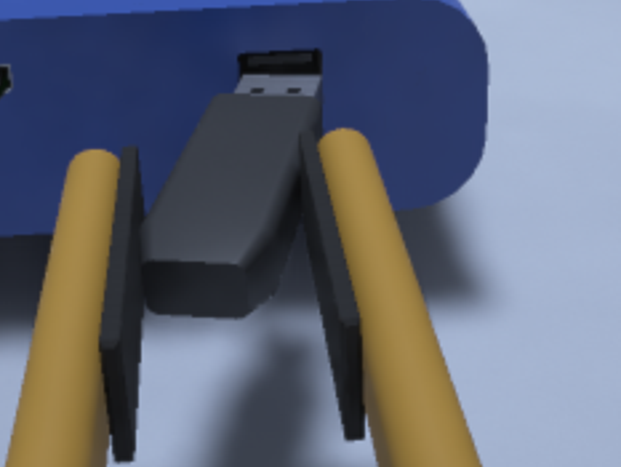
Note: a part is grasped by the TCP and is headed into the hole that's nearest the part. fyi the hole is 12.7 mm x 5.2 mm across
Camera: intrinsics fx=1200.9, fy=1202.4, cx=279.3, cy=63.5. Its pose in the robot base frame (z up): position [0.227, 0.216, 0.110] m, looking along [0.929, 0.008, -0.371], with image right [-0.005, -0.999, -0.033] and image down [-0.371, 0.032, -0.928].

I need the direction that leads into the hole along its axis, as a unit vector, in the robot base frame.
[1.00, 0.07, 0.00]

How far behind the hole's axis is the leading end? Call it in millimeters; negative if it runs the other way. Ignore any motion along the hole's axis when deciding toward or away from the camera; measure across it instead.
1.9

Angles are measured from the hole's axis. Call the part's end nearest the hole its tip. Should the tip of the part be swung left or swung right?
It should be swung left.

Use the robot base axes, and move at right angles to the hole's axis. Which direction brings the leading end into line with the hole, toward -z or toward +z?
+z

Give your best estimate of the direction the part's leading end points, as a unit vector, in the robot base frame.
[0.98, -0.19, 0.02]

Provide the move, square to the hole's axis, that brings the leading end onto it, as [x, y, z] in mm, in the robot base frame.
[0.0, 0.1, 1.9]
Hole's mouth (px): (280, 66)
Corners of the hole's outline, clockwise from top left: (237, 53), (321, 48), (322, 80), (239, 85)
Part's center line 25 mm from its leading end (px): (248, 167)
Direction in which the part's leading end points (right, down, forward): [0.18, -0.39, 0.90]
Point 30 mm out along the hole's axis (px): (297, 154)
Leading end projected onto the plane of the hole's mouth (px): (281, 78)
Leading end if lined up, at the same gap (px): (282, 77)
